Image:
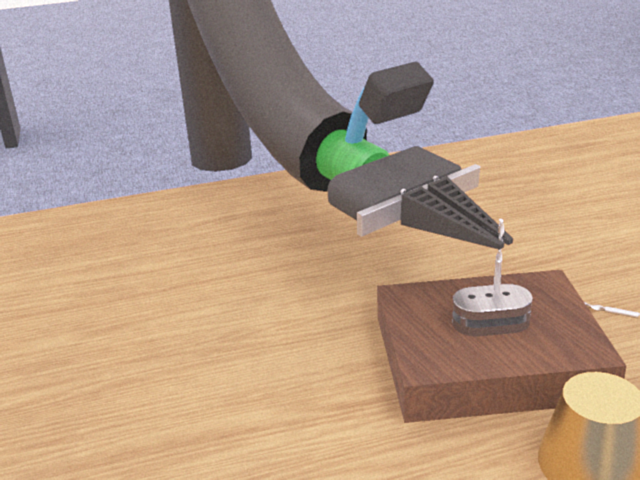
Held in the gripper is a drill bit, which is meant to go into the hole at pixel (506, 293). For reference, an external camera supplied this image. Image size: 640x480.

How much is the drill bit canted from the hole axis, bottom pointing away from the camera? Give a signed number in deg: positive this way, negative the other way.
0
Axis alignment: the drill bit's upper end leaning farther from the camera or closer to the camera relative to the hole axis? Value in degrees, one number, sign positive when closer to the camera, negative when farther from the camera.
0
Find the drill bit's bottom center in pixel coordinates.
[496, 290]
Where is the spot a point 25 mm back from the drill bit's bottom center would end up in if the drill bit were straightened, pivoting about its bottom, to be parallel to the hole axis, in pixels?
[498, 260]
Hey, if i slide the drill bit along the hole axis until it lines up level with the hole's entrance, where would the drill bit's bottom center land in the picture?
[496, 292]
